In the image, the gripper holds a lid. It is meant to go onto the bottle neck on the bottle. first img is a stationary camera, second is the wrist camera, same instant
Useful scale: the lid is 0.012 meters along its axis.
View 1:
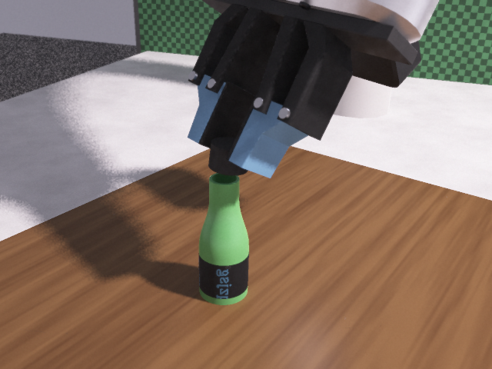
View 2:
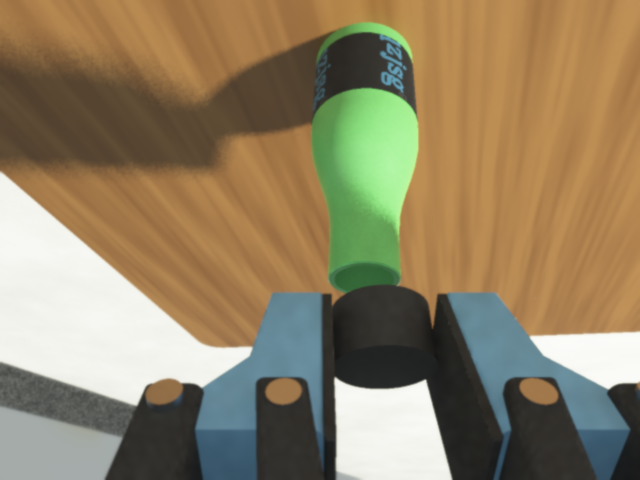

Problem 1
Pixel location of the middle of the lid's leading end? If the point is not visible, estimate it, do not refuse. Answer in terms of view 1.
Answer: (228, 167)
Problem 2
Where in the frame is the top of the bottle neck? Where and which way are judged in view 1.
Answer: (224, 178)
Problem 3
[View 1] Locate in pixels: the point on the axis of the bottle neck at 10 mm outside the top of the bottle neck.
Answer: (224, 158)
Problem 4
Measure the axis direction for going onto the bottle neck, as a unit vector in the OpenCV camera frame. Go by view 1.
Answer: [-0.02, 0.90, 0.43]
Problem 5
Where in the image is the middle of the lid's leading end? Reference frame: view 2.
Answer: (379, 310)
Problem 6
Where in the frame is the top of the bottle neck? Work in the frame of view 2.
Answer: (364, 280)
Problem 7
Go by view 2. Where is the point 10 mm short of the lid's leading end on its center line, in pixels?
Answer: (383, 358)
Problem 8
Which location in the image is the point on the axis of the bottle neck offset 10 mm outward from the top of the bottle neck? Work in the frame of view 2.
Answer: (364, 327)
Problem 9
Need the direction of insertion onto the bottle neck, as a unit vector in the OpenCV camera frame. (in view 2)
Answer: [0.05, -0.84, 0.54]
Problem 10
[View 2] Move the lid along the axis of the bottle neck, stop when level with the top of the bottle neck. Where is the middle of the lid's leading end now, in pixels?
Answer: (378, 281)
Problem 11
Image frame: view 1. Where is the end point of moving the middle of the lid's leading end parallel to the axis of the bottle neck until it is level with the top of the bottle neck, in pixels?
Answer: (228, 180)
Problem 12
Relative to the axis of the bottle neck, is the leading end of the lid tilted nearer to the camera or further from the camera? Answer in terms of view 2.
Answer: Further
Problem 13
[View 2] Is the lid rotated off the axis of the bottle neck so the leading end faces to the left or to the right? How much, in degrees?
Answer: 3° left
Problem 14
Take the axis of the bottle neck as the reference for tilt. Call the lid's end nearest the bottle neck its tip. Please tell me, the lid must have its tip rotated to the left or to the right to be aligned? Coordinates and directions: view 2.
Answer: To the right.
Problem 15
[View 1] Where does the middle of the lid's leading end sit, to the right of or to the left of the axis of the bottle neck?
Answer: Right
